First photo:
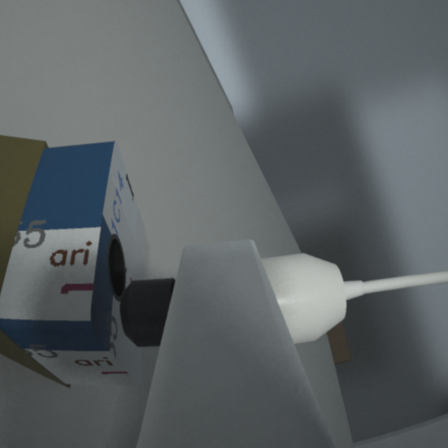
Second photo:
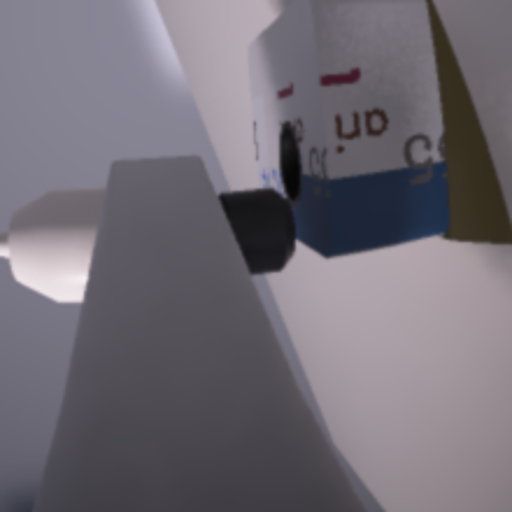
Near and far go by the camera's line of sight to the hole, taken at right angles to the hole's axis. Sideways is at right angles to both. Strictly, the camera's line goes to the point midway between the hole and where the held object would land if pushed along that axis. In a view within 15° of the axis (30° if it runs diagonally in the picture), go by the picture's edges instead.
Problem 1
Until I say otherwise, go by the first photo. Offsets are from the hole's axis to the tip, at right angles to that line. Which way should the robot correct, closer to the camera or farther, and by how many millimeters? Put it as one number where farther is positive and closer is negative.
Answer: +18.8 mm

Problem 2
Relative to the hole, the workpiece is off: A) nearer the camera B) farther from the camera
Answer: A

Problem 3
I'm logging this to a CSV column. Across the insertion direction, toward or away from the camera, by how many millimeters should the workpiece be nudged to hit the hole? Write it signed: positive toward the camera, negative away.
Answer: -18.8

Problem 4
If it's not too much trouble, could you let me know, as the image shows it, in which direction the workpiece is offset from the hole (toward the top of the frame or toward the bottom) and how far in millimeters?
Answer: Toward the bottom of the frame, 12.0 mm

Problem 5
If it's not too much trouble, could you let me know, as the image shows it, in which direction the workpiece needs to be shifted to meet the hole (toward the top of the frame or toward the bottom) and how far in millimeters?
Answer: Toward the top of the frame, 12.0 mm

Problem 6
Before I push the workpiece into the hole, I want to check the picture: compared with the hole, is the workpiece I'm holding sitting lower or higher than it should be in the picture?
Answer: lower
